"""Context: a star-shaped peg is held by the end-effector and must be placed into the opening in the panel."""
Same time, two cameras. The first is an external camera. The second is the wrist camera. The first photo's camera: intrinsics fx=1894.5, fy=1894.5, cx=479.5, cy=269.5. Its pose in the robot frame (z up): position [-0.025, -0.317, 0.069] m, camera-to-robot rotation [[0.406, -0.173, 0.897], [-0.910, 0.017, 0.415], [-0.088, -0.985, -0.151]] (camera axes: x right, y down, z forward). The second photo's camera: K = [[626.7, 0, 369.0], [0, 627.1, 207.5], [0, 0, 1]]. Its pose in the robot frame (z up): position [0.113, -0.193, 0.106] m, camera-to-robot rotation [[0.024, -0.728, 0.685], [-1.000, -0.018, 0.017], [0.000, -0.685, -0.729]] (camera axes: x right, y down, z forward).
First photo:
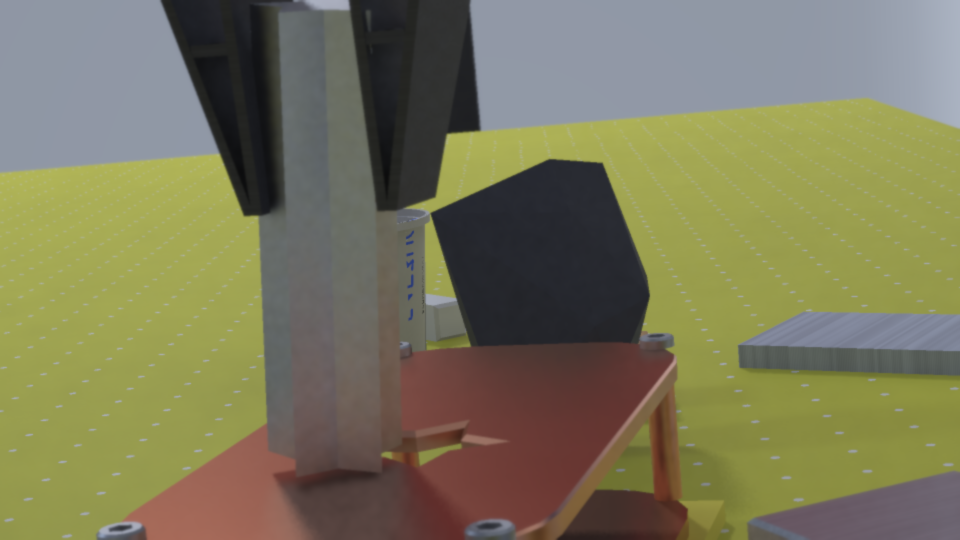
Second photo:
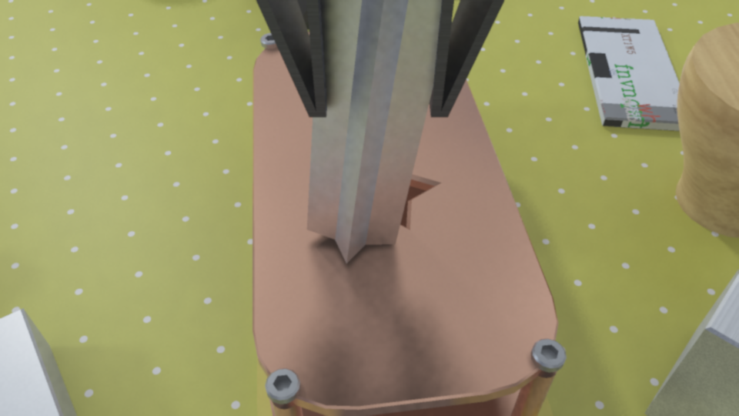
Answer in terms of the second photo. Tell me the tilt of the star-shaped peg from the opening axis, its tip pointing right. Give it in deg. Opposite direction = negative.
-6
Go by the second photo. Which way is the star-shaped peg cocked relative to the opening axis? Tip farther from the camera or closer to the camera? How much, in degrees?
Farther, 4°
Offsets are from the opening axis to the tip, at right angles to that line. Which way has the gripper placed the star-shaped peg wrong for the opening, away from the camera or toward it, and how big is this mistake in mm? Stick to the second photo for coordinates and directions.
Toward the camera, 13.0 mm.
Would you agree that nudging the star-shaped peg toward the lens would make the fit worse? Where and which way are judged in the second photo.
Yes
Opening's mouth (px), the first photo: (416, 443)
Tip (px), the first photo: (336, 454)
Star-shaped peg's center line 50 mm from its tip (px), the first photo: (325, 103)
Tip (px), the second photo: (353, 225)
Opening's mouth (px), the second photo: (381, 188)
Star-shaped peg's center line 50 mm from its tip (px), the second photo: (381, 26)
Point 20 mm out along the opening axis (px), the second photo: (382, 120)
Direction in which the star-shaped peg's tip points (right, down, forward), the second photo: [-0.11, 0.63, 0.77]
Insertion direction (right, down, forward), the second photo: [0.00, 0.68, 0.73]
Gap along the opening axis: 1.6 mm
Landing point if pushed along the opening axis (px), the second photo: (353, 230)
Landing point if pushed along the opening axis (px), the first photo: (337, 465)
